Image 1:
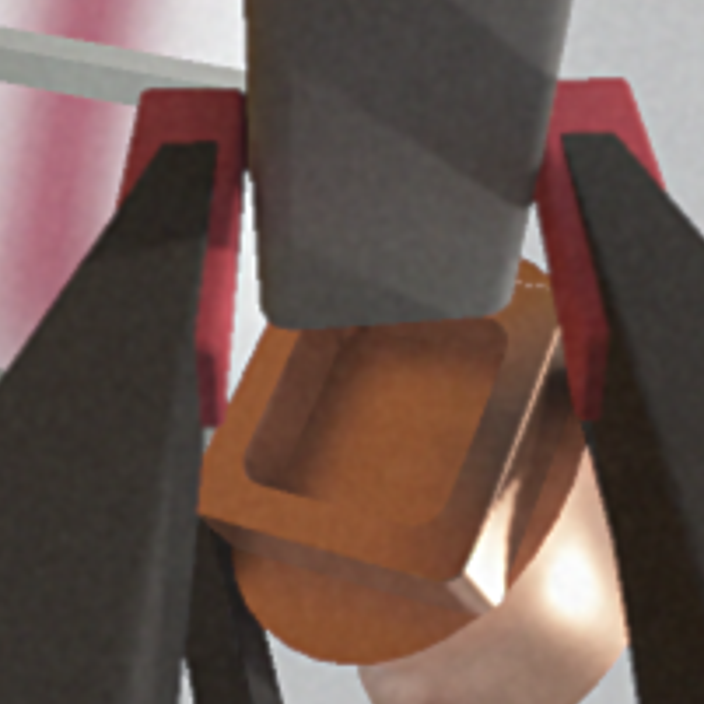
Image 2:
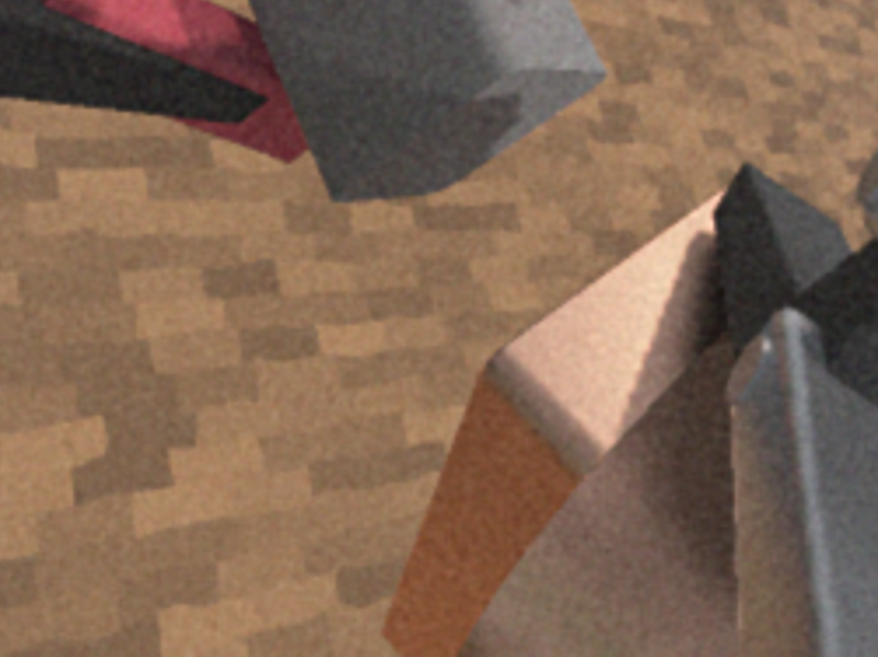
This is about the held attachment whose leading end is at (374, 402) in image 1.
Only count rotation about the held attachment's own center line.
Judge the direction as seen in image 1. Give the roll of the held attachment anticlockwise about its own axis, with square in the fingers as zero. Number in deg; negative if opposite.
-29
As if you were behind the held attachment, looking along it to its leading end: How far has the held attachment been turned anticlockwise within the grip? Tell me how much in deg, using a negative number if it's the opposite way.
+29
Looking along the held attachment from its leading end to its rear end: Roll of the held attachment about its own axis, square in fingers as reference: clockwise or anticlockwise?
Clockwise
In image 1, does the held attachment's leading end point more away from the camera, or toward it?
Toward
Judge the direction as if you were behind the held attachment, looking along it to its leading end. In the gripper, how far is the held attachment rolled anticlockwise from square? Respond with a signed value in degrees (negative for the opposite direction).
+29
